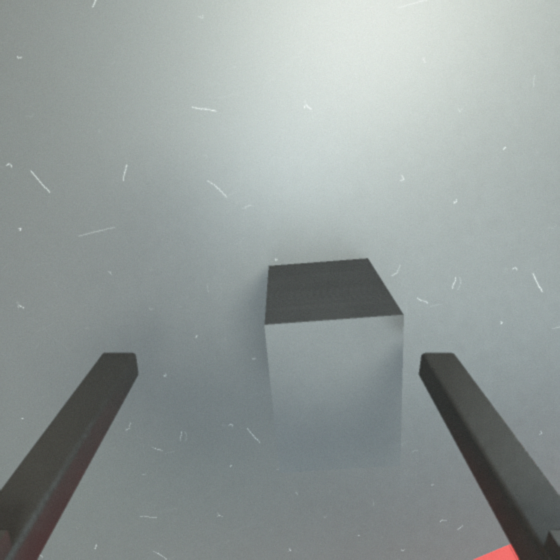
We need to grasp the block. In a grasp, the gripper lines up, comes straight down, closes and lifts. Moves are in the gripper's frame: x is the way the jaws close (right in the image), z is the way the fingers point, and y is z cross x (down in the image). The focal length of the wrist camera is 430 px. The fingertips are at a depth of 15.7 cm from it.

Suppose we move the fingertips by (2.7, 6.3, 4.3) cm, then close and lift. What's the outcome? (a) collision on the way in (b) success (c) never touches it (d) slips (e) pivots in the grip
b
